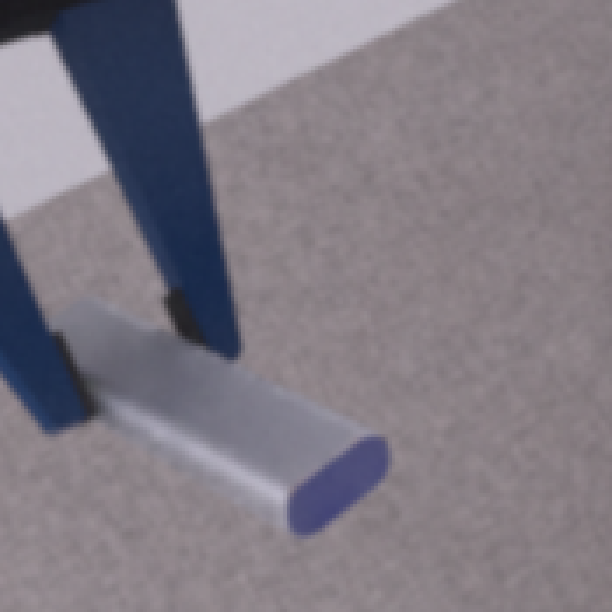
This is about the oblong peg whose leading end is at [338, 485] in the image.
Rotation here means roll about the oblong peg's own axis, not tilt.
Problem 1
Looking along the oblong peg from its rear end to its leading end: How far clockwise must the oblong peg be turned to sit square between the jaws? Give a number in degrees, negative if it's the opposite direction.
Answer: -12
